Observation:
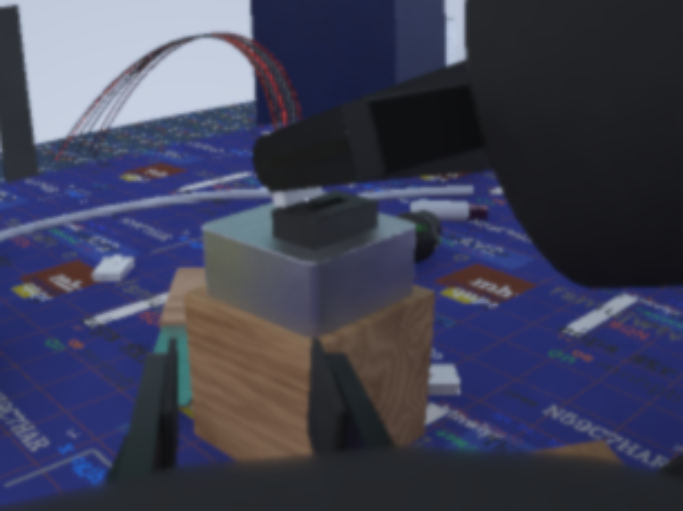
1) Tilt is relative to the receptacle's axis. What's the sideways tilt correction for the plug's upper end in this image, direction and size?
Right, 6°

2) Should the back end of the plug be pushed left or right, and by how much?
Right, 6°

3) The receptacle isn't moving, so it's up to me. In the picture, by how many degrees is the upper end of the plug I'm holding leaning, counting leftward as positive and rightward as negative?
6°

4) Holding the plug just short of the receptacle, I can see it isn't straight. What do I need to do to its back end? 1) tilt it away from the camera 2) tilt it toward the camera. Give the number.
2

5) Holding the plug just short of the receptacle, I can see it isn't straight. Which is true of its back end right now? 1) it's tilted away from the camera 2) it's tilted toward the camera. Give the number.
1

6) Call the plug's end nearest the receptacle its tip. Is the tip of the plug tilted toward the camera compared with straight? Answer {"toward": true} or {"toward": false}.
{"toward": true}

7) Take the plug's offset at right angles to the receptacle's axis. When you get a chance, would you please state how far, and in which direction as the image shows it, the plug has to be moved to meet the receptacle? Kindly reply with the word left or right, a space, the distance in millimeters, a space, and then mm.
right 8 mm
